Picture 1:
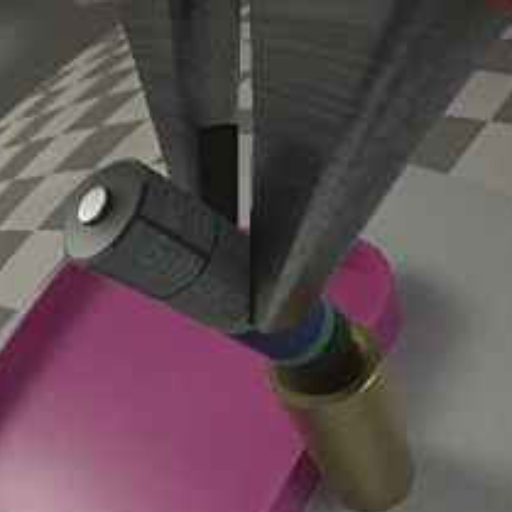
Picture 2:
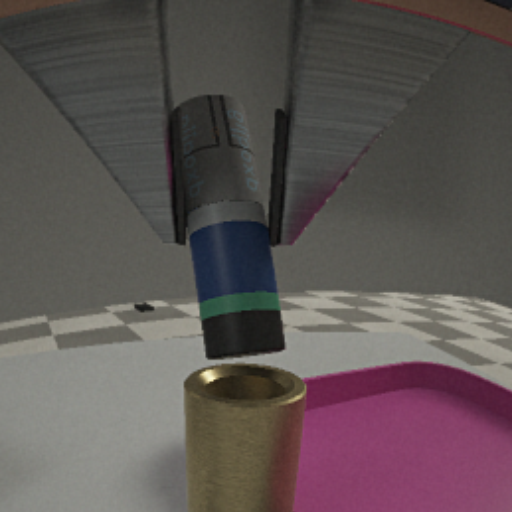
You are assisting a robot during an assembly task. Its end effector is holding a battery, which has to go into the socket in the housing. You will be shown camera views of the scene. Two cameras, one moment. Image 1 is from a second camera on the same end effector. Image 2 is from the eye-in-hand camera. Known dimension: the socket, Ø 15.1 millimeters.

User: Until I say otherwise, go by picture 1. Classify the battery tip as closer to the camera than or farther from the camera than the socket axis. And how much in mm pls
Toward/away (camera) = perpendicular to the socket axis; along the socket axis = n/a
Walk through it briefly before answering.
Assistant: Picture 1: lower end at (315, 340), socket at (321, 358)
Picture 2: lower end at (246, 355), socket at (245, 381)
Let g be the gap along the axis, d the offset away from picture 1's camera, and s the offset to the right in picture 1
s ≈ 0.3 mm
In picture 1 it looks 3.5 mm out along the axis: 0.68 g + 0.74 d = 3.5
In picture 2 it looks 4.7 mm out along the axis: 0.94 g - 0.07 d - 0.34 s = 4.7
Solving: g = 5.1 mm, d = 0.0 mm
Answer: 0.0 mm
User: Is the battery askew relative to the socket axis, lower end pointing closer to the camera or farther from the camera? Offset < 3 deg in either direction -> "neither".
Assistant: Farther
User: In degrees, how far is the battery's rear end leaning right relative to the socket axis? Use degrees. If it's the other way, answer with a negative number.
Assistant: -17
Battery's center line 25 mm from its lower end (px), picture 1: (232, 284)
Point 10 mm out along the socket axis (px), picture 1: (305, 323)
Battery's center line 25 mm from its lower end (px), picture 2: (226, 222)
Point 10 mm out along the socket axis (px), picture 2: (246, 328)
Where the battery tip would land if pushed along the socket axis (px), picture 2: (245, 382)
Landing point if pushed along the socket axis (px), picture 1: (323, 357)
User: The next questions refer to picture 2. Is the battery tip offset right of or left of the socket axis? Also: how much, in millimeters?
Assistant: 0.0 mm
